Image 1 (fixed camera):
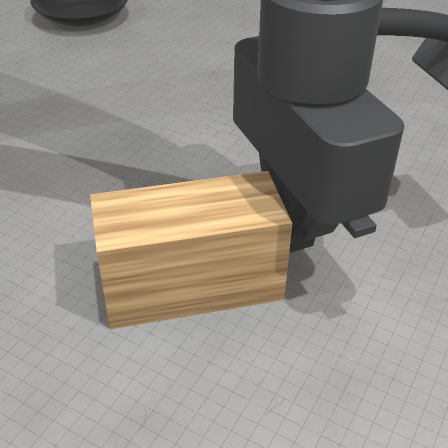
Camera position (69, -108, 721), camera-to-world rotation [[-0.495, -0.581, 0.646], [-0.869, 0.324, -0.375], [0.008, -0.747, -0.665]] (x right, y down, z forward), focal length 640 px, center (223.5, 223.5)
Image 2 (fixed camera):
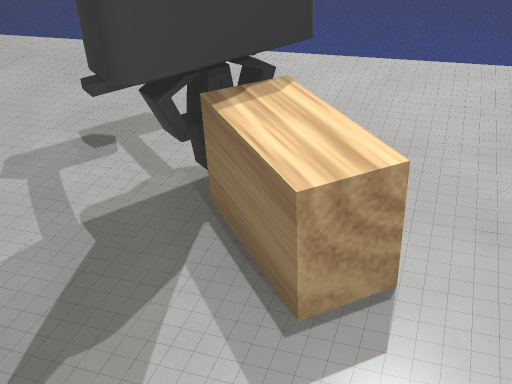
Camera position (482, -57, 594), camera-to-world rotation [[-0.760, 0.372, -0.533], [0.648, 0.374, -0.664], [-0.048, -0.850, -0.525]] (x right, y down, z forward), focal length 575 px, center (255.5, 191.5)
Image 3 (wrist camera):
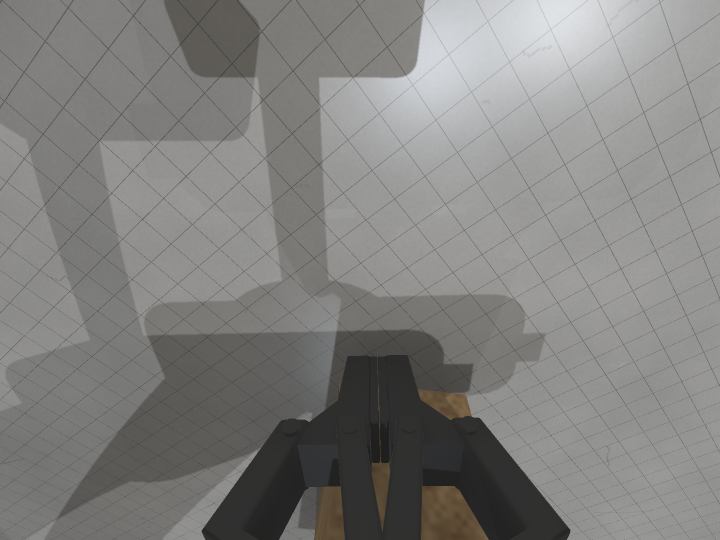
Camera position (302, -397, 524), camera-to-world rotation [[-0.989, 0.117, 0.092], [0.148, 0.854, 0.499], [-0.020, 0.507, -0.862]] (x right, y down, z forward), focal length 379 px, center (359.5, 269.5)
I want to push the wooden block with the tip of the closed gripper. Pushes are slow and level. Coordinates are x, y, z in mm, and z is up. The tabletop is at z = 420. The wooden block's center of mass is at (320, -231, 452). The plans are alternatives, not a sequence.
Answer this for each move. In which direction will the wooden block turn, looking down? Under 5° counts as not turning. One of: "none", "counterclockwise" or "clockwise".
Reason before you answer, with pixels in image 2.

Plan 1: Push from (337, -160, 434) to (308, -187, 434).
Center of mass: (292, 183)
Path: (384, 300) to (378, 241)
Looking along the push, its line passes 40 mm right of the center of mass.
Pushing on the right turns it counterclockwise.
Answer: counterclockwise

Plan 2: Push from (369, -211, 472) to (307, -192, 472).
Center of mass: (292, 183)
Path: (235, 204) to (374, 166)
Looking along the push, its line passes 33 mm right of the center of mass.
Pushing on the right turns it counterclockwise.
Answer: counterclockwise
